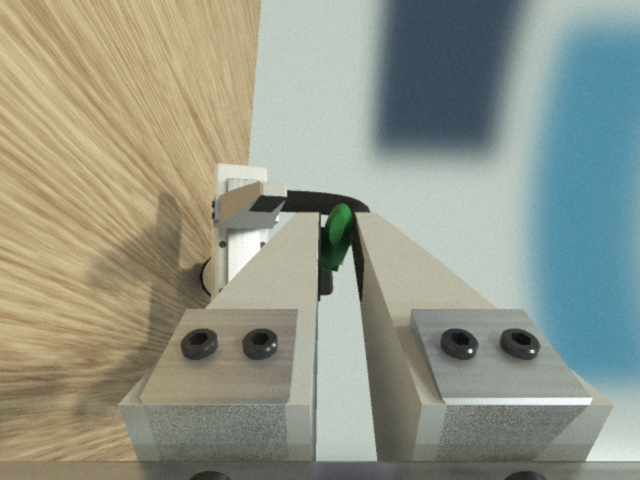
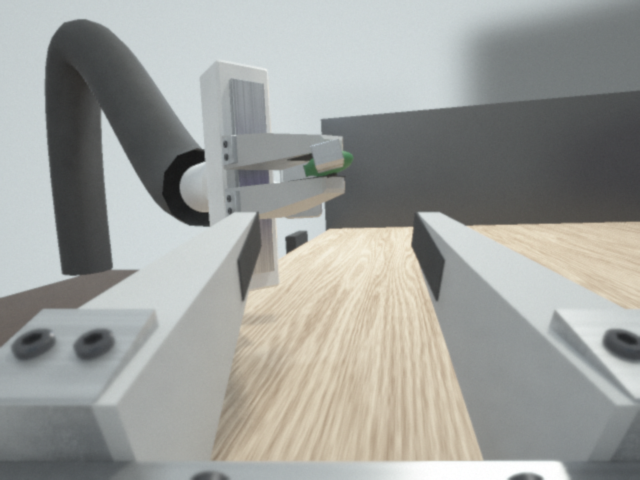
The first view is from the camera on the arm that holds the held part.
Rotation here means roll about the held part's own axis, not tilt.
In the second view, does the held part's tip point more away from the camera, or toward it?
Toward
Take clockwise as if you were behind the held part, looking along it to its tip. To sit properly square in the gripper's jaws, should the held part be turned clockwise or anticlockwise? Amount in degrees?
12 degrees anticlockwise
